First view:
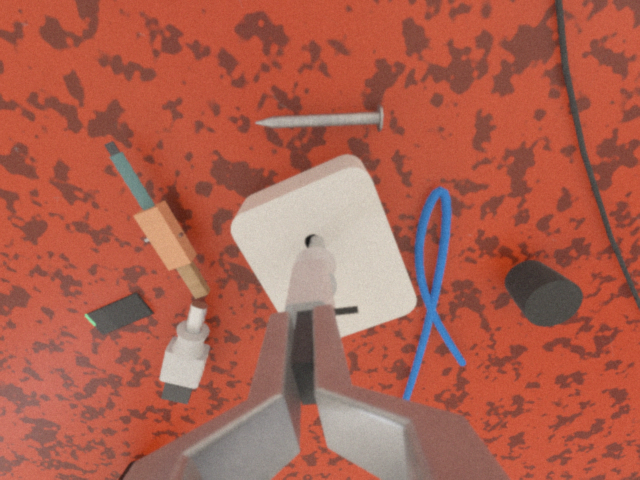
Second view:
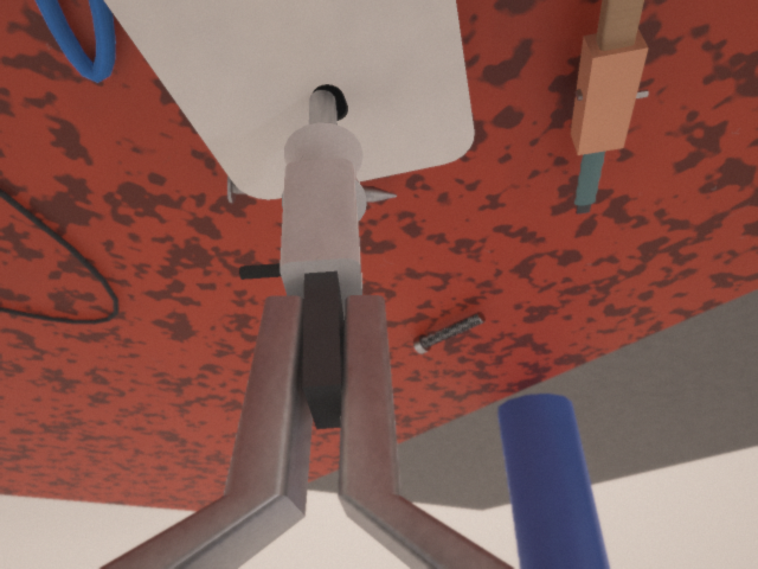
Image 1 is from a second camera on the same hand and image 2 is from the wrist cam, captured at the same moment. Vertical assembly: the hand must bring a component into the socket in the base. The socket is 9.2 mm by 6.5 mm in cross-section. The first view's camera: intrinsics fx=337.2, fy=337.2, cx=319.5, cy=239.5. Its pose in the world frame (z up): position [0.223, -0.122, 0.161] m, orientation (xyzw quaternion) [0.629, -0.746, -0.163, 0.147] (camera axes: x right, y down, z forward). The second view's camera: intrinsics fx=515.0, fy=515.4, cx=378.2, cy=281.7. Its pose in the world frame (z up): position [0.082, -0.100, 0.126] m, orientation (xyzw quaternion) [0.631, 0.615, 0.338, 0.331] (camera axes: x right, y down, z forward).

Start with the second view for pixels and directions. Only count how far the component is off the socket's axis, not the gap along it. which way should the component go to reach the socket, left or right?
right
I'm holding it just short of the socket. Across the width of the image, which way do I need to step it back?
To the right.
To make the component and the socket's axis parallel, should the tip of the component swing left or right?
Right
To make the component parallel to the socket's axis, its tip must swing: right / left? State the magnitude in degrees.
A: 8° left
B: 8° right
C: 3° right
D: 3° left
C
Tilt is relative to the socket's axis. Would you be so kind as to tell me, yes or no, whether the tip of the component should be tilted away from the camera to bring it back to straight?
No
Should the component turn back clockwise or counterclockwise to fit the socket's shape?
counterclockwise
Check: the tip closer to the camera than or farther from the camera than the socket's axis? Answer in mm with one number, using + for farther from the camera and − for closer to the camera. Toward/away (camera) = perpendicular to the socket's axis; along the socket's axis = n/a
0.6
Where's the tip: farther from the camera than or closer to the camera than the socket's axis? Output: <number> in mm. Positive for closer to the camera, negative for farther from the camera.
-0.6
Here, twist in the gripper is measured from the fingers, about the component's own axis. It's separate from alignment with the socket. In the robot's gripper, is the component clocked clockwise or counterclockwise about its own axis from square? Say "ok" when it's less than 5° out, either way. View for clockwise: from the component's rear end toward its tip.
ok
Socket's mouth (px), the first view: (314, 244)
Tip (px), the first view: (317, 243)
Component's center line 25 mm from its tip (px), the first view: (315, 275)
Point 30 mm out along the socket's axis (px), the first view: (313, 280)
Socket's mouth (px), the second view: (330, 103)
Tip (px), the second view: (323, 106)
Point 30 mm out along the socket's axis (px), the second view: (325, 200)
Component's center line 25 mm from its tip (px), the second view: (324, 180)
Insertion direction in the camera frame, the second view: [-0.02, -0.83, 0.55]
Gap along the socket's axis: 0.4 mm
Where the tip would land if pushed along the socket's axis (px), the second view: (323, 104)
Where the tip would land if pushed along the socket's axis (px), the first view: (317, 243)
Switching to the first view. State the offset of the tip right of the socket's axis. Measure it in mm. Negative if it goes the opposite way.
1.6
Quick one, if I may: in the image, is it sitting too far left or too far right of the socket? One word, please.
right
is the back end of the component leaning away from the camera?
yes
